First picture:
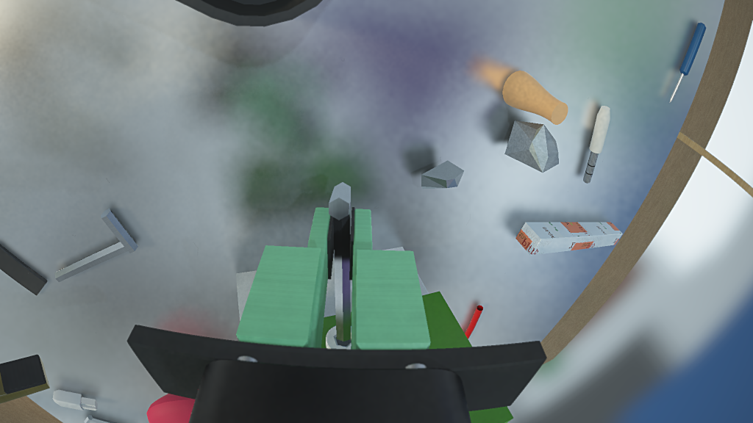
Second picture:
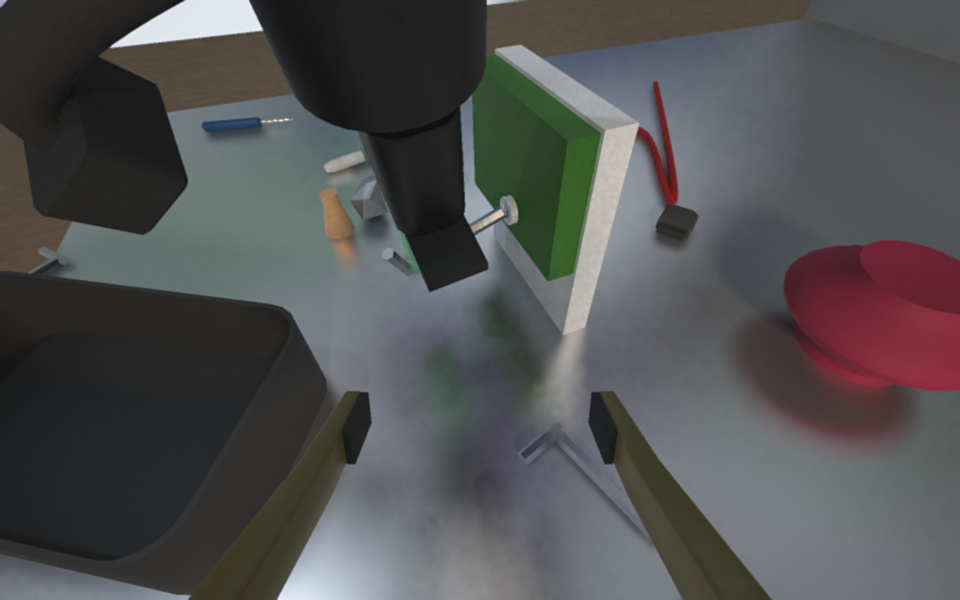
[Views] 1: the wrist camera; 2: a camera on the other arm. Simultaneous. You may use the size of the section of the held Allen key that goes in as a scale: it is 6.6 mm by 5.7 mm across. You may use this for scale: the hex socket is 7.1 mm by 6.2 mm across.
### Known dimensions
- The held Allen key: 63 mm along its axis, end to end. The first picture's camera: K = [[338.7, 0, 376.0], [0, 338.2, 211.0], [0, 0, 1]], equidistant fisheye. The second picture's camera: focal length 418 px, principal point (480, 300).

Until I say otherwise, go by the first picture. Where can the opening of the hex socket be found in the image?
(343, 338)
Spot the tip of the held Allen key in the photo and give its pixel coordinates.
(343, 337)
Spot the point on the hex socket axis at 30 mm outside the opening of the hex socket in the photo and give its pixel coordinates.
(346, 295)
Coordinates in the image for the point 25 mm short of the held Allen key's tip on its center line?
(342, 284)
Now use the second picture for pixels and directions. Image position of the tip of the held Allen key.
(503, 211)
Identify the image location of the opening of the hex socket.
(505, 211)
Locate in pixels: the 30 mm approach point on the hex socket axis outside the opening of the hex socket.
(451, 225)
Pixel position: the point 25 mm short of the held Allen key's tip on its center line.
(461, 235)
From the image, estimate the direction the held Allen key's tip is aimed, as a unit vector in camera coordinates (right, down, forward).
[0.87, -0.49, -0.10]
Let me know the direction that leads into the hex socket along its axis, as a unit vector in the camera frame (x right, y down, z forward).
[0.92, -0.29, 0.24]
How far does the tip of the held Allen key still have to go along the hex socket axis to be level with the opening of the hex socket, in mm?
1.3 mm
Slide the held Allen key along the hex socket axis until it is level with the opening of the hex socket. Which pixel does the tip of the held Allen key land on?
(505, 211)
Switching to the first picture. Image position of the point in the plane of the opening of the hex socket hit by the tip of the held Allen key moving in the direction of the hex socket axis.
(343, 339)
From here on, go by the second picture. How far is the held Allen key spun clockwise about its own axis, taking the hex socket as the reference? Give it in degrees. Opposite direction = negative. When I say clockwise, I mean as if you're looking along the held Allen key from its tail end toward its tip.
18
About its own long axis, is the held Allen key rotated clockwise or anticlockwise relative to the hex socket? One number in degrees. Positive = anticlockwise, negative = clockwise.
-18
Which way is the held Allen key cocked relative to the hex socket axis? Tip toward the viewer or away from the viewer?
toward
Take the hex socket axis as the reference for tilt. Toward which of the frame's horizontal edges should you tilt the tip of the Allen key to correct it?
Toward the bottom edge
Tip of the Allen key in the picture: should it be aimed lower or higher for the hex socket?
lower
